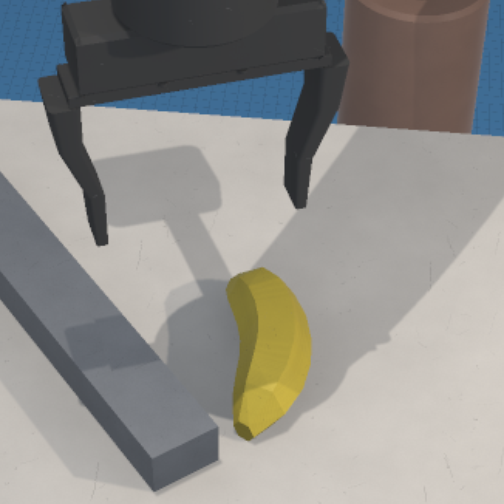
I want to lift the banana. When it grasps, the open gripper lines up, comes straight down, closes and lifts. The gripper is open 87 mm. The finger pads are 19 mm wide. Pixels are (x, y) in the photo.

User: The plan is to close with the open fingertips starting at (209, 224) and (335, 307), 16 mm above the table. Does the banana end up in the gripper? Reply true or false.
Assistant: false
